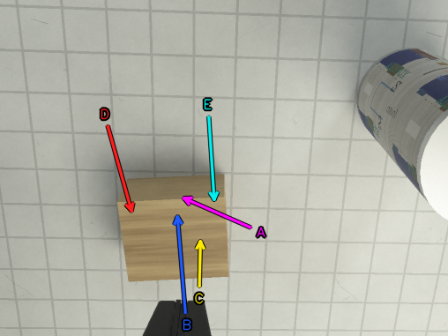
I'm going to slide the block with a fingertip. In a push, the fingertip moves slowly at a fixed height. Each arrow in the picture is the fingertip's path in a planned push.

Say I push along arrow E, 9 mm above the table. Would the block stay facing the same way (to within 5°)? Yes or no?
No

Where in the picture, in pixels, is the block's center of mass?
[177, 226]

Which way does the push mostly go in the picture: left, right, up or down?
down
